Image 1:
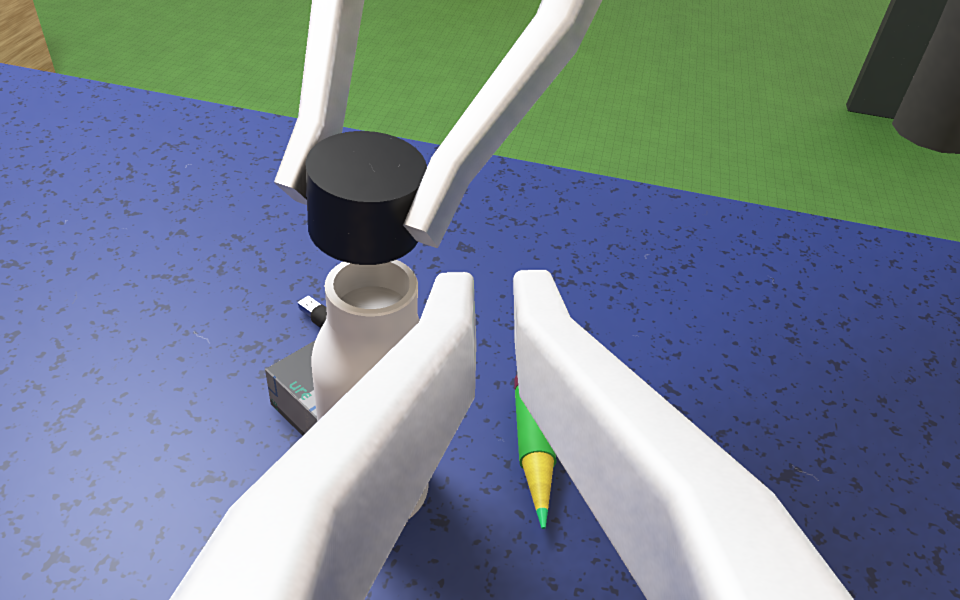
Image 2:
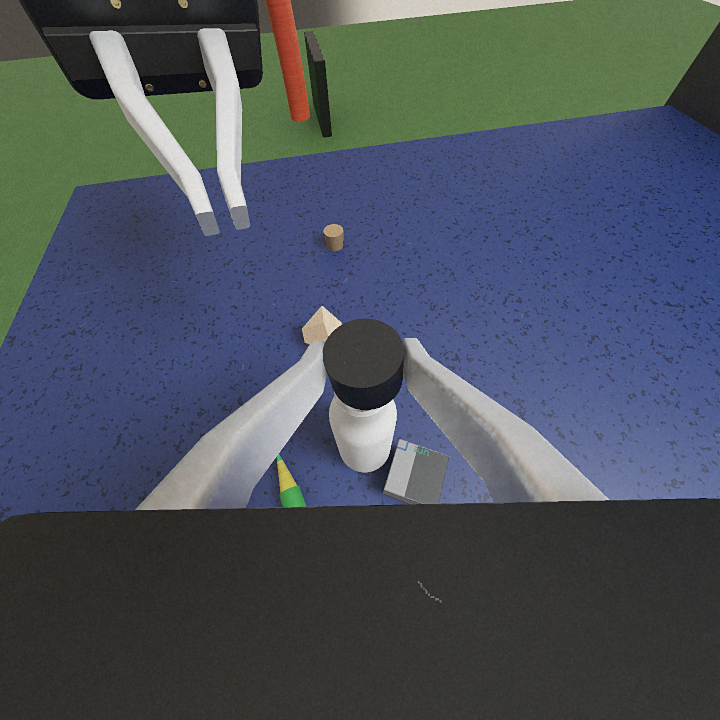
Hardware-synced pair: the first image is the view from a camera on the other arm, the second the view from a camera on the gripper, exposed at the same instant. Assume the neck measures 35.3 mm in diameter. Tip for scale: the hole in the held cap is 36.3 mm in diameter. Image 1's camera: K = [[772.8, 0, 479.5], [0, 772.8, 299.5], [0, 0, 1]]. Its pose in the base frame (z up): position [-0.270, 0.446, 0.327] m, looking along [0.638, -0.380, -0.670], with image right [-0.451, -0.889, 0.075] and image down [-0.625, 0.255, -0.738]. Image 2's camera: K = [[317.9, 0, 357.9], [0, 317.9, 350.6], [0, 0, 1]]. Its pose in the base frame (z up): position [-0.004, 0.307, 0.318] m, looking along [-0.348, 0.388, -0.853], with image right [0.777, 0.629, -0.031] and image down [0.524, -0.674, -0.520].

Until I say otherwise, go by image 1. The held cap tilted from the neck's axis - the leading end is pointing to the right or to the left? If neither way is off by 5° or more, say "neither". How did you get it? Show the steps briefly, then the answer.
Leading end at [365, 227]
20 mm back along its center line: [366, 183]
If it were straight, that would be at [363, 181]
The difference has a component of 2.8 px to the right
At about 2.93 px/mm, that's 2.8 / 2.93 = 1.0 mm
Its tail end leans asin(1.0 / 20) = 3° that way, so its leading end points to the left
So: neither

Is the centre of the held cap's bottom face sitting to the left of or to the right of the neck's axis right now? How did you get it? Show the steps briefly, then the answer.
Leading end at [365, 227], neck at [371, 283]
Gap along the axis ≈ 23.4 mm
Pushed straight on, it lands at [366, 276]
Its miss has a component of 4.9 px to the left
Scale that way ≈ 2.65 px/mm
Offset = 4.9 / 2.65 = 1.8 mm
So: left

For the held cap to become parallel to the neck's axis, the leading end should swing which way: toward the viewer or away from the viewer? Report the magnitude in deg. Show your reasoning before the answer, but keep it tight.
Leading end at [365, 227]
20 mm back along its center line: [366, 183]
If it were straight, that would be at [363, 181]
The difference has a component of 1.7 px toward the viewer
At about 1.63 px/mm, that's 1.7 / 1.63 = 1.0 mm
Its tail end leans asin(1.0 / 20) = 3° that way, so its leading end points away from the viewer
So: 3° toward

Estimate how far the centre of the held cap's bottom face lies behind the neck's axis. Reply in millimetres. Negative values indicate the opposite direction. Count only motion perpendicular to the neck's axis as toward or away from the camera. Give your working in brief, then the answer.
Image 1: leading end at [365, 227], neck at [371, 283]
Image 2: leading end at [366, 376], neck at [361, 390]
Let g be the gap along the axis, d the offset away from image 1's camera, and s the offset to the right in image 1
s ≈ -1.8 mm
In image 1 it looks 20.2 mm out along the axis: 0.75 g + 0.66 d = 20.2
In image 2 it looks 7.4 mm out along the axis: 0.41 g - 0.8 d - 0.44 s = 7.4
Solving: g = 23.6 mm, d = 3.8 mm
So: 3.8
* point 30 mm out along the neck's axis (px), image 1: [370, 219]
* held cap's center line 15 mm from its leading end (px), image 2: [364, 363]
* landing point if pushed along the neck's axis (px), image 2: [367, 393]
